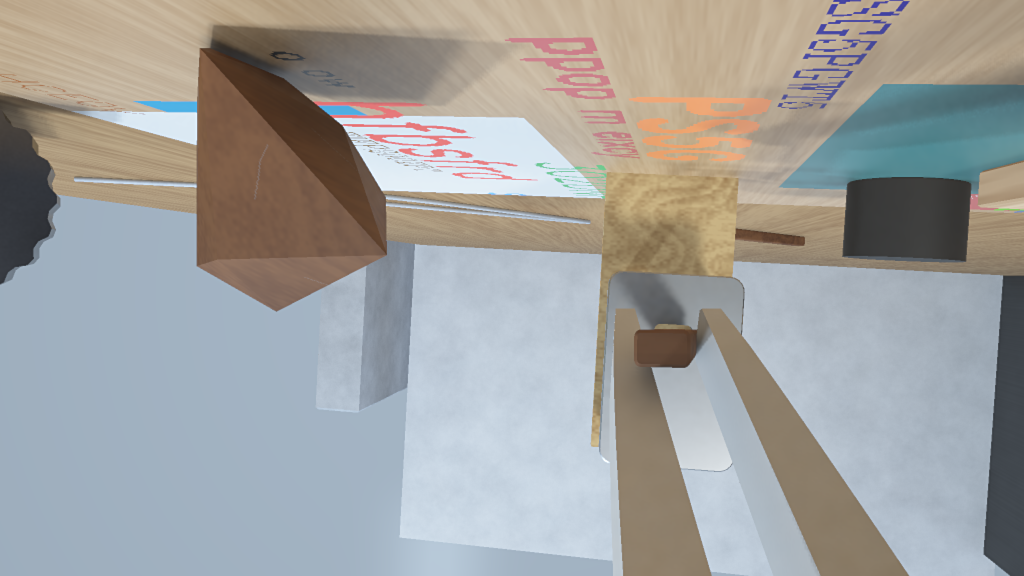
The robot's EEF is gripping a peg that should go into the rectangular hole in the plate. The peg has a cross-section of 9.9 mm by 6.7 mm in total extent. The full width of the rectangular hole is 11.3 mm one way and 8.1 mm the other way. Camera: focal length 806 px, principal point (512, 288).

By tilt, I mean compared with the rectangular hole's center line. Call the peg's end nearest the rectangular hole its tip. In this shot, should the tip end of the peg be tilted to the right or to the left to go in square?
It should be tilted to the left.

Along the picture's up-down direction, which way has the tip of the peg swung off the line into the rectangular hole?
Downward

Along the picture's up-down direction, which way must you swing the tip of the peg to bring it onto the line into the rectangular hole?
Upward

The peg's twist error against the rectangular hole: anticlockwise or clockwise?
The twist error is anticlockwise.

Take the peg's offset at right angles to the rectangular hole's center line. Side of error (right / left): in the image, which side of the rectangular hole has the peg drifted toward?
Right
